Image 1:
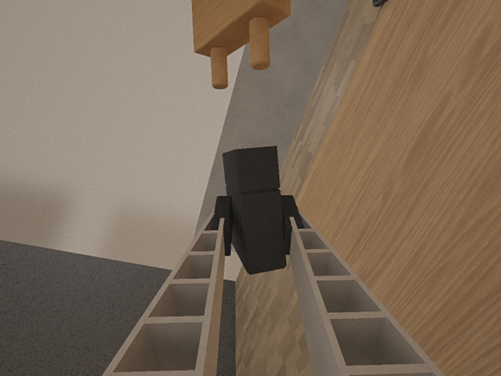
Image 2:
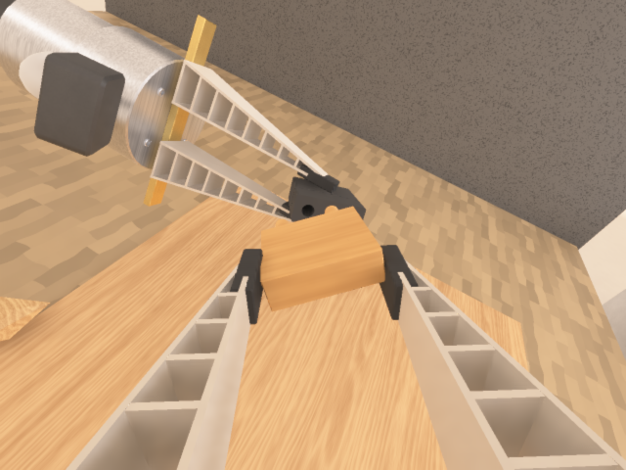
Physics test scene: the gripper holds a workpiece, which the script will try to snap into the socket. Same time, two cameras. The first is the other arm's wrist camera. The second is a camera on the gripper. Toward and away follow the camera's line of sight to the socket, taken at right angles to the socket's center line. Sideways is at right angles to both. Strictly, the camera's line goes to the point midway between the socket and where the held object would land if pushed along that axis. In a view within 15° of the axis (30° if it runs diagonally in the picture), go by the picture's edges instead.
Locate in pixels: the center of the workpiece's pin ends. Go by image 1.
(238, 78)
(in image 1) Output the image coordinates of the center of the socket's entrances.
(245, 150)
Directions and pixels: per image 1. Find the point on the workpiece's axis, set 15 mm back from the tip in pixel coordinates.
(236, 37)
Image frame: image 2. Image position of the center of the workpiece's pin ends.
(306, 218)
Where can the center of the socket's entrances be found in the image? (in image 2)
(328, 214)
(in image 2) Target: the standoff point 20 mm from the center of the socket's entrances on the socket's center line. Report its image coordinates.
(334, 226)
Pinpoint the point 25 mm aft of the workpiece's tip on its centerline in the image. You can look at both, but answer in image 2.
(313, 241)
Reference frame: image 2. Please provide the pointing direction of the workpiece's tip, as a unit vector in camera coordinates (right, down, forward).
[-0.13, -0.44, 0.89]
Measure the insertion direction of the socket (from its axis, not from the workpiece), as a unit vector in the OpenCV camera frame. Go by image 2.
[-0.10, -0.37, 0.92]
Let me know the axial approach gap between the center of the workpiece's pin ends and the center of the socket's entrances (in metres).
0.0267
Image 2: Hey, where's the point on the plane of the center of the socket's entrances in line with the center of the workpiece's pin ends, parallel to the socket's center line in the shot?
(302, 203)
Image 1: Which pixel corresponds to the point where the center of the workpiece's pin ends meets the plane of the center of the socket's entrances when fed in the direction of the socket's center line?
(245, 148)
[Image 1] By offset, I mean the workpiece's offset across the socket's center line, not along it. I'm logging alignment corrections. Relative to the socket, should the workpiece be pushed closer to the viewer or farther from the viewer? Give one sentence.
It should be pushed farther from the viewer.
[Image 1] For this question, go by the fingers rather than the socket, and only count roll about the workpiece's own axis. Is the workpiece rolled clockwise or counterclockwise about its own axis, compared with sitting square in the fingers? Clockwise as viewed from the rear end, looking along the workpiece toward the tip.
counterclockwise
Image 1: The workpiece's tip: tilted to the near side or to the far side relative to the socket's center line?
near side
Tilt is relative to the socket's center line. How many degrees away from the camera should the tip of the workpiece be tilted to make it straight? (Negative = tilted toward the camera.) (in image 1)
4°
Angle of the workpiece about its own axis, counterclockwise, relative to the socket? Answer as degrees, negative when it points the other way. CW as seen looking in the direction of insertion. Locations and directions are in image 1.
27
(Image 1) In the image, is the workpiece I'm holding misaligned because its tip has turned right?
No
